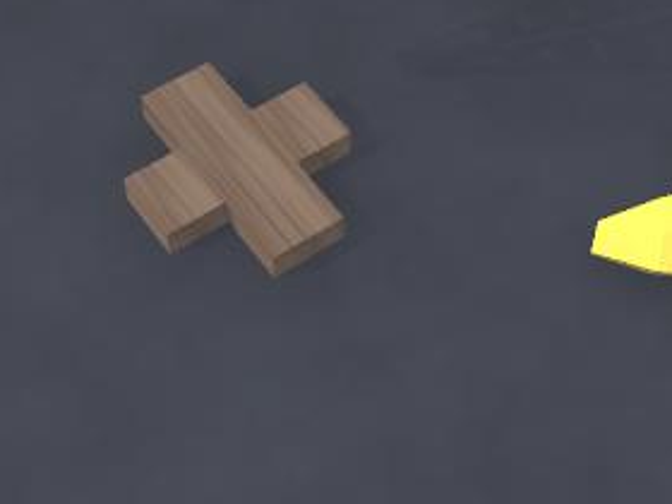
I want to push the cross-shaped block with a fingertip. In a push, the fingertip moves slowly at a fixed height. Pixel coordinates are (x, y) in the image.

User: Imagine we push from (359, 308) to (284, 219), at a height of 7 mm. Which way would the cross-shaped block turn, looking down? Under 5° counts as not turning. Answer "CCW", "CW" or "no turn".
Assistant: no turn
